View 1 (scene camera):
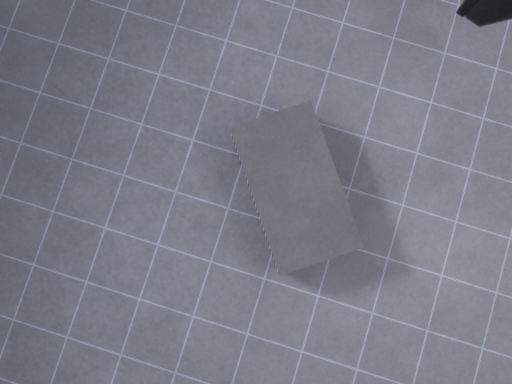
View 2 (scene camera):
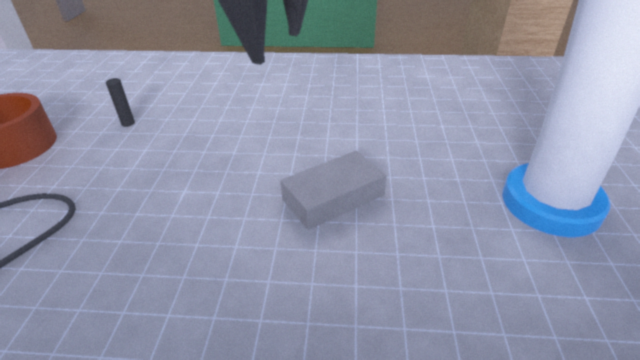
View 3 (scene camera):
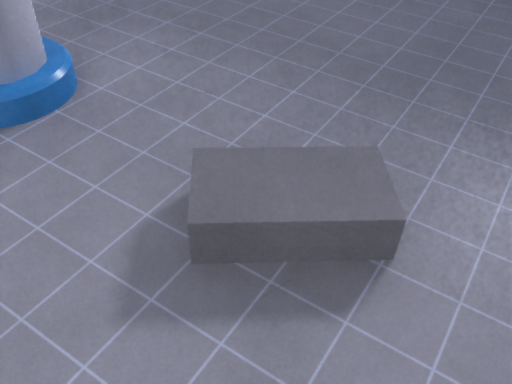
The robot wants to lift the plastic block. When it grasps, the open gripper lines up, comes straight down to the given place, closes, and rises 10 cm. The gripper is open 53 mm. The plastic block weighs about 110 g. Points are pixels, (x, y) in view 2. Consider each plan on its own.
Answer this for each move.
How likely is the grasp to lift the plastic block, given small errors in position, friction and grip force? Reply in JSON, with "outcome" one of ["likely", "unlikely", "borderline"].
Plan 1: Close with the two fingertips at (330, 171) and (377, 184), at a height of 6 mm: {"outcome": "unlikely"}
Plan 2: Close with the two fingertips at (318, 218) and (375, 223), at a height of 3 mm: {"outcome": "unlikely"}
